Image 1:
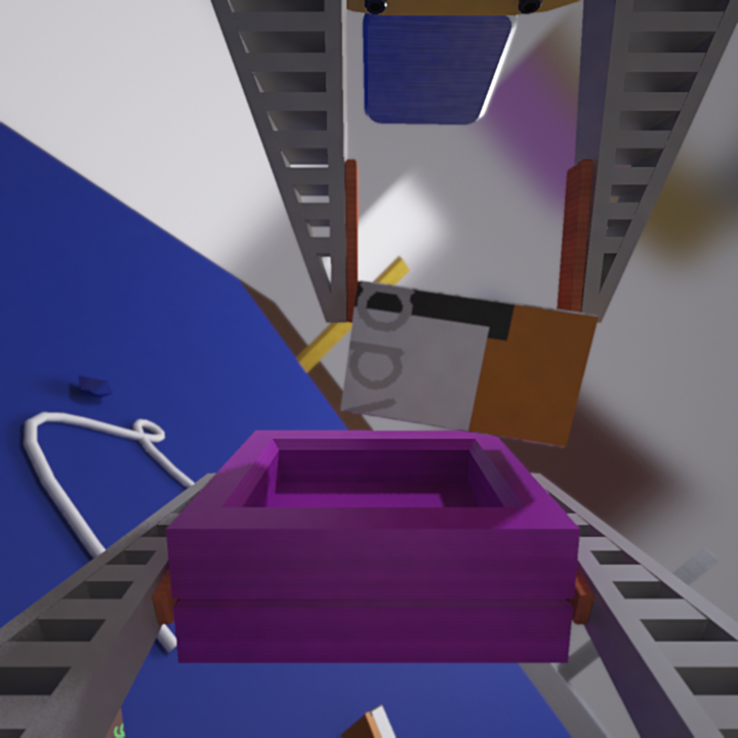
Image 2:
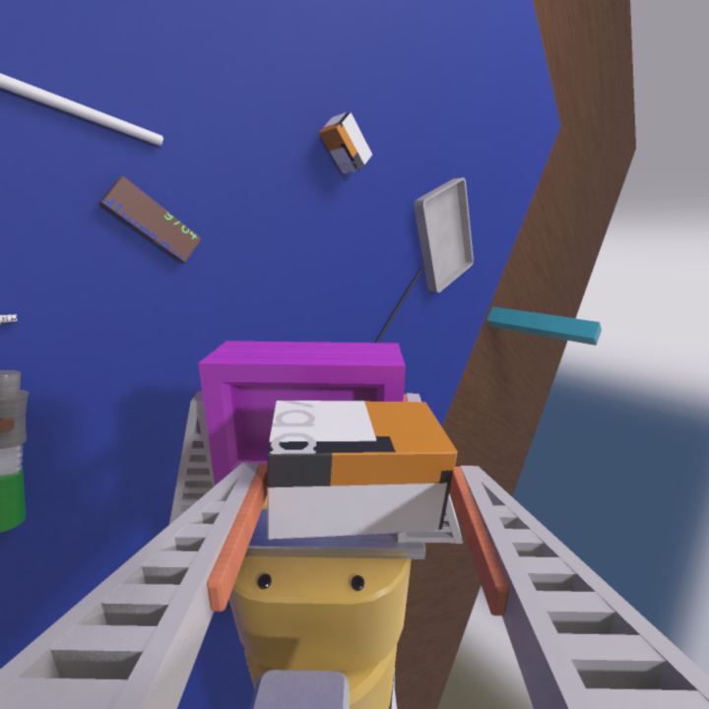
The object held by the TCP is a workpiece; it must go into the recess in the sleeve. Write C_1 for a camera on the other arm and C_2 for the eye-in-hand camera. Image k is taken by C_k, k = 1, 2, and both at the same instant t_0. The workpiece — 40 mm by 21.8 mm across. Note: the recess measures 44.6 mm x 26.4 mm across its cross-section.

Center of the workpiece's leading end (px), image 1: (444, 411)
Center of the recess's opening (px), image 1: (373, 466)
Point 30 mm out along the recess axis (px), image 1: (373, 315)
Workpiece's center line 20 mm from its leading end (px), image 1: (462, 314)
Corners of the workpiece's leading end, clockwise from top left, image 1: (355, 383), (525, 410), (565, 448), (340, 411)
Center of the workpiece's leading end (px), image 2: (350, 436)
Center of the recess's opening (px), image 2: (304, 428)
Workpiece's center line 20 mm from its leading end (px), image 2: (360, 485)
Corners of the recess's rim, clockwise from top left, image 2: (227, 388), (377, 390), (375, 466), (235, 464)
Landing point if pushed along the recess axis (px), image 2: (351, 418)
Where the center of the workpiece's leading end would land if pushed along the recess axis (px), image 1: (443, 458)
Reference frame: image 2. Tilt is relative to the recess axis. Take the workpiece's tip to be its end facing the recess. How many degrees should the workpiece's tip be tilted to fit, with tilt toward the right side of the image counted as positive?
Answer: 8°
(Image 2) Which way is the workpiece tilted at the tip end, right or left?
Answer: Left
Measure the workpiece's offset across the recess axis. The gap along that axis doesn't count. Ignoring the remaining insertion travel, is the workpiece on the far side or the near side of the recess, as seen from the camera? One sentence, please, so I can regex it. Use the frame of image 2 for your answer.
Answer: It is on the near side.
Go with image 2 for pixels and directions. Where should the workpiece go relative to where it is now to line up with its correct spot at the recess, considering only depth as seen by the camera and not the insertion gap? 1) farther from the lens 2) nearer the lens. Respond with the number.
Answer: 1
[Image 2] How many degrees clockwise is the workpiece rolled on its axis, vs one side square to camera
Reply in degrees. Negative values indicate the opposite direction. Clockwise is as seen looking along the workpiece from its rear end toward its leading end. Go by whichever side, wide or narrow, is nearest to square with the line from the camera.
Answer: 14
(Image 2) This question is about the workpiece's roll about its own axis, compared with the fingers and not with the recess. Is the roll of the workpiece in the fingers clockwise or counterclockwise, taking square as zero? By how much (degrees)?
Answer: Clockwise, 4°
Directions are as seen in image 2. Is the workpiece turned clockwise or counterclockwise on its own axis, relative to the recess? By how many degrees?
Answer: Clockwise, 4°
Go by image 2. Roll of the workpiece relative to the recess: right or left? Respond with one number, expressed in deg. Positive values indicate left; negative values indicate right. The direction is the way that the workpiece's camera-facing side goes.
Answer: -4
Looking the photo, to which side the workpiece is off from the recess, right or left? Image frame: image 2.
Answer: Right
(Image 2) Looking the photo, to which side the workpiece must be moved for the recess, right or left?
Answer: Left
